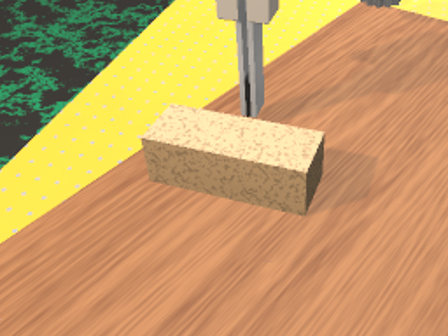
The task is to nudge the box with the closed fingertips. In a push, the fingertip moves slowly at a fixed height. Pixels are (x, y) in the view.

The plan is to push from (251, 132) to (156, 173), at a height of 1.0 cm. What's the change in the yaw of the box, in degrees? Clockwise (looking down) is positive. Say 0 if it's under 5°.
-39
